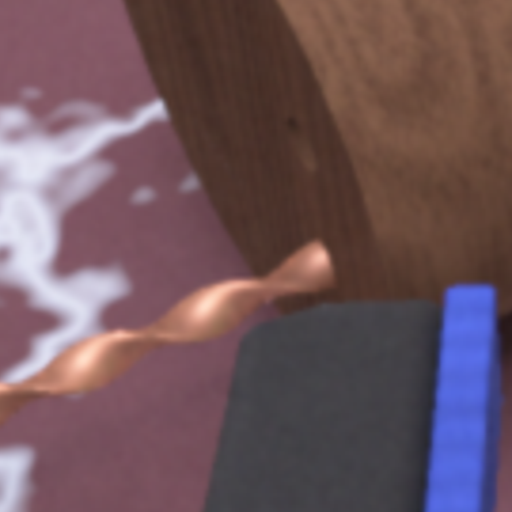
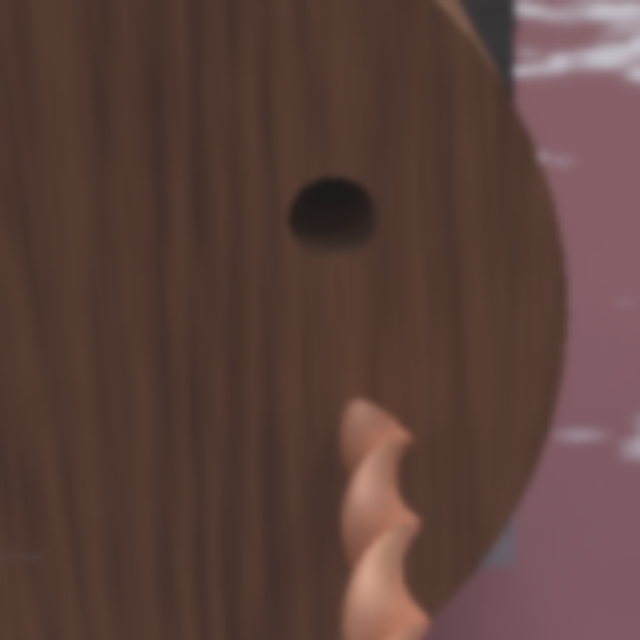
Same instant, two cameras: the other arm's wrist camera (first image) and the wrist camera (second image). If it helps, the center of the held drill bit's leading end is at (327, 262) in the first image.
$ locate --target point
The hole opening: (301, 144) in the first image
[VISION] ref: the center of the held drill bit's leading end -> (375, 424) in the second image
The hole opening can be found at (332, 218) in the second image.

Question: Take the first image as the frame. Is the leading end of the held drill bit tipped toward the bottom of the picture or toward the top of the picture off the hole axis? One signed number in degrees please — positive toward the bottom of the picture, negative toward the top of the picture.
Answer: 4
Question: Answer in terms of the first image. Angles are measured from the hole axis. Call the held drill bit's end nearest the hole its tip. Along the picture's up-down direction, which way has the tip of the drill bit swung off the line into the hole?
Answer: Downward
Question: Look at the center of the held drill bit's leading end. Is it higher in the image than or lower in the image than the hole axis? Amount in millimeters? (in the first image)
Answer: Lower, 11 mm
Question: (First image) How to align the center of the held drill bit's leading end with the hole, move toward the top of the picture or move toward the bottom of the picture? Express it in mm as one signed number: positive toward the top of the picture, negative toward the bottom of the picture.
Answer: 11
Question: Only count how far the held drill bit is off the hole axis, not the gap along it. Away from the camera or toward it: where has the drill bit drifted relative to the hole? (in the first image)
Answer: Away from it
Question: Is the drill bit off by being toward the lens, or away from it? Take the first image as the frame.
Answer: Away from the lens, 9 mm.
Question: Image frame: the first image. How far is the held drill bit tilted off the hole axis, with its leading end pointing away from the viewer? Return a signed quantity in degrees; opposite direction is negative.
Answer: -3
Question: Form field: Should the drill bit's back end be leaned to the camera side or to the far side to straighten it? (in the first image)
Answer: The back end should be leaned 3° to the camera side.
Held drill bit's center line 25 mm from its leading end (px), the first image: (68, 373)
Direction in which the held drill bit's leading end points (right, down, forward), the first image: [0.87, -0.32, 0.38]
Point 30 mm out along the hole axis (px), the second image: (387, 431)
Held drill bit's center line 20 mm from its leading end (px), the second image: (383, 575)
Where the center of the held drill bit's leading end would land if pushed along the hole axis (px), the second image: (375, 422)
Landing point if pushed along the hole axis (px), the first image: (330, 261)
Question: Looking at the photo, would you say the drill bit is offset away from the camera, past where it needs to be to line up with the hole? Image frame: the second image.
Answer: Yes
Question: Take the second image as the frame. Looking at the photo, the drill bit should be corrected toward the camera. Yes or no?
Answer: Yes
